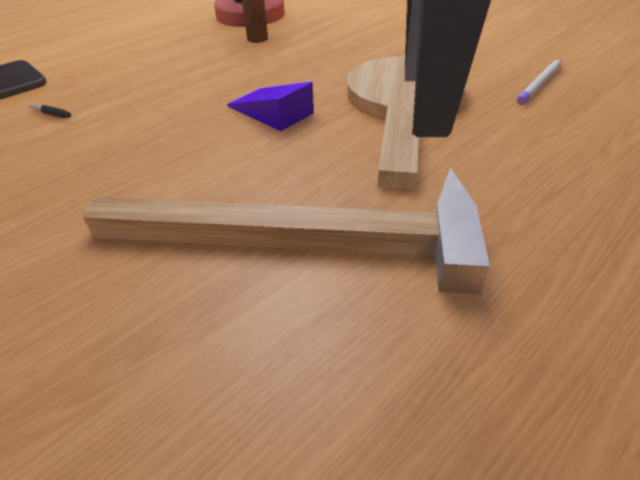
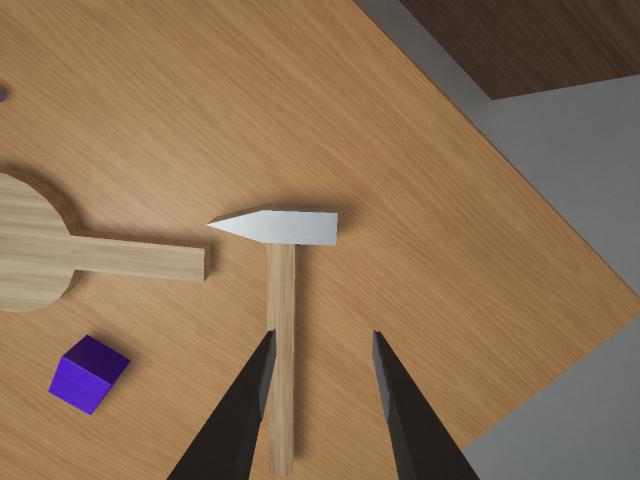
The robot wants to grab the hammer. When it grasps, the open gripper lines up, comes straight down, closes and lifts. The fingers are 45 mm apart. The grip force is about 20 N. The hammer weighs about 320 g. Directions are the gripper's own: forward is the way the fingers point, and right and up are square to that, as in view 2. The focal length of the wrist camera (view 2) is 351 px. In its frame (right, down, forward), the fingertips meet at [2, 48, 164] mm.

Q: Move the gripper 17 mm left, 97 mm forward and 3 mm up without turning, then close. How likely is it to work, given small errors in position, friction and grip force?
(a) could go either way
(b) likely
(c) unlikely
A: a
